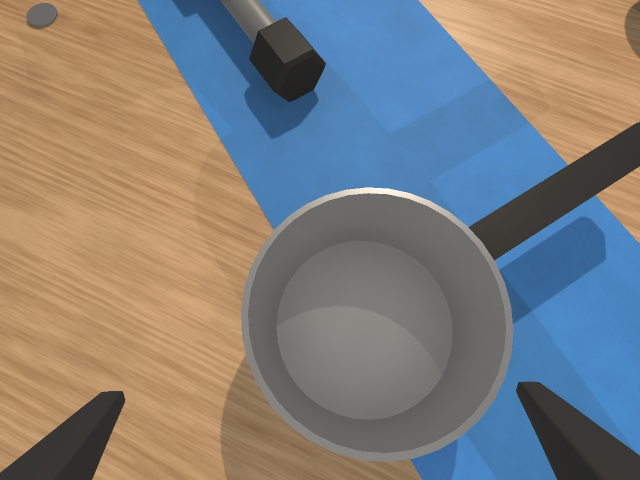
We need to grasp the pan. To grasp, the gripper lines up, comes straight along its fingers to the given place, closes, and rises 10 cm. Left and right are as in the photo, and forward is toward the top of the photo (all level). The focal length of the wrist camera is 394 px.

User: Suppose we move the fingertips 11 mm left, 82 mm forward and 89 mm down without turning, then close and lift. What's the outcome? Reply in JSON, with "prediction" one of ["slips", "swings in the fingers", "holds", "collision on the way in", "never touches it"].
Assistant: {"prediction": "swings in the fingers"}

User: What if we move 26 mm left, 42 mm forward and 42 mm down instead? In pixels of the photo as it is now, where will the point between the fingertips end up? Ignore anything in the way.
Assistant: [256, 279]

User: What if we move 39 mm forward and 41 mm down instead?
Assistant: [320, 285]

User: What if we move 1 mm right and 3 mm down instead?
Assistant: [324, 390]

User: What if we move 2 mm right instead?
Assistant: [328, 391]
